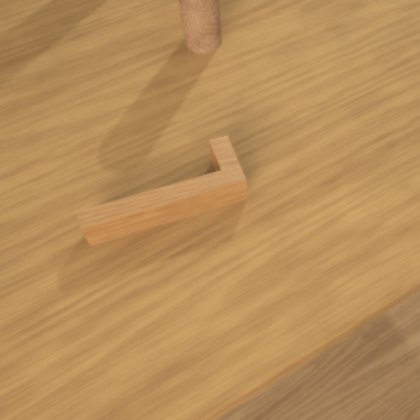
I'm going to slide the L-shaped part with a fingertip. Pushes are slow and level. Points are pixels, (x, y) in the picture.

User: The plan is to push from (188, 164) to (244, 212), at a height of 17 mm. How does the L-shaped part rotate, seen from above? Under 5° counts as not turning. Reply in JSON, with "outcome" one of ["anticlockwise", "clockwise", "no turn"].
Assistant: {"outcome": "clockwise"}
